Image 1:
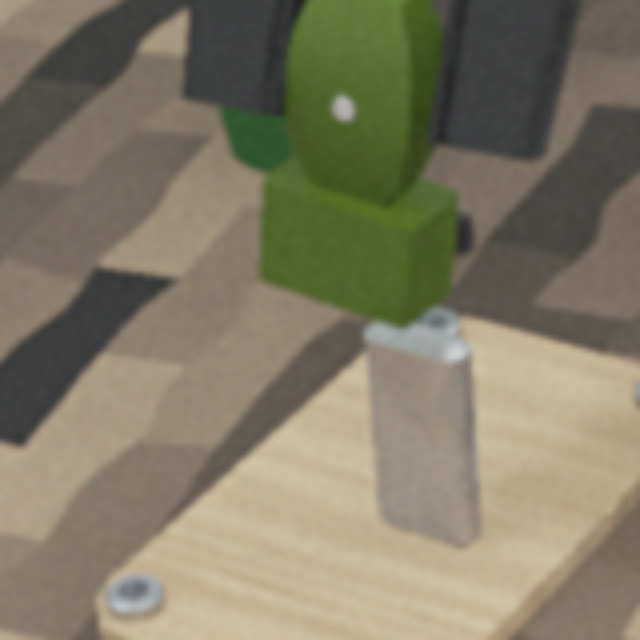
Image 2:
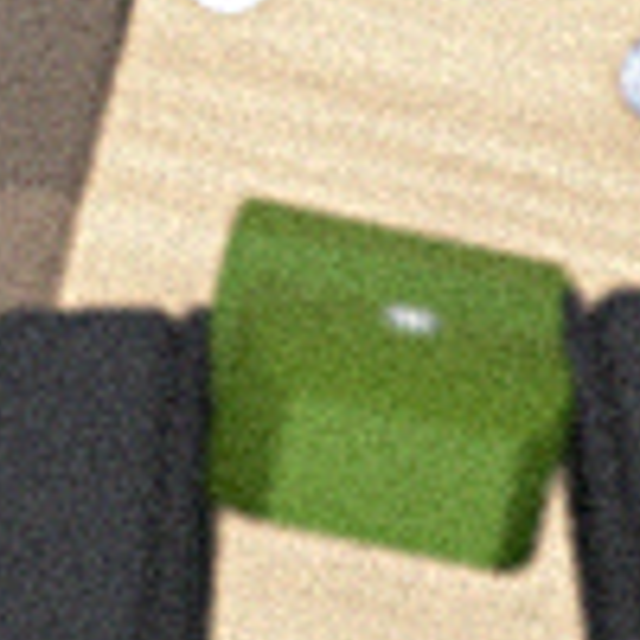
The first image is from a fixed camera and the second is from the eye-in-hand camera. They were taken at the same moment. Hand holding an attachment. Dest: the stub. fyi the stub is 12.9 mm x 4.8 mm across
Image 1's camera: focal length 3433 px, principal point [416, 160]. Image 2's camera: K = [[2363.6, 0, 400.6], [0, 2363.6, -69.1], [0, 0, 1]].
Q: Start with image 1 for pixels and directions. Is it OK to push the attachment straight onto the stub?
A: Not yet. Swing the attachment's back end 7° left, pivoting on its leading end. Twist it 2° clockwise, as seen from its back end. Move the attachment 6.3 mm right and 6.8 mm farther from the camera. Then push it straight on.

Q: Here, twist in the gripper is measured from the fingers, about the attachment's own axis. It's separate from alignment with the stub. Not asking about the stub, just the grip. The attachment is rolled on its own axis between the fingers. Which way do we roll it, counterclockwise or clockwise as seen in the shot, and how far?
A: Counterclockwise, 15°

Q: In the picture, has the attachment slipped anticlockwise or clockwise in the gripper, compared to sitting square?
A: clockwise

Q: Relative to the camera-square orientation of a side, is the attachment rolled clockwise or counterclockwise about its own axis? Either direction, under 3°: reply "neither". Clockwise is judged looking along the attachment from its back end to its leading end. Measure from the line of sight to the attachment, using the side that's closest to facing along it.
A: clockwise
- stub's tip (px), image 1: [416, 330]
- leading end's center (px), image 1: [354, 286]
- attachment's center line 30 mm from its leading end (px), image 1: [369, 32]
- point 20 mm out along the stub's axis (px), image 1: [406, 171]
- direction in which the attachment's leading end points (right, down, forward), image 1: [-0.06, 0.88, 0.47]
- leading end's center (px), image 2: [385, 320]
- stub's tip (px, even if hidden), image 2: [305, 444]
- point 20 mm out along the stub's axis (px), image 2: [335, 516]
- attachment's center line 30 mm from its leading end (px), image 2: [390, 451]
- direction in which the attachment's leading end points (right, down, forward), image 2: [-0.01, -0.02, 1.00]
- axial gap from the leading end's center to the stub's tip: 10.3 mm
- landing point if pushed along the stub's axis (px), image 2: [366, 297]
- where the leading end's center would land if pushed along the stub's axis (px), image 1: [361, 368]
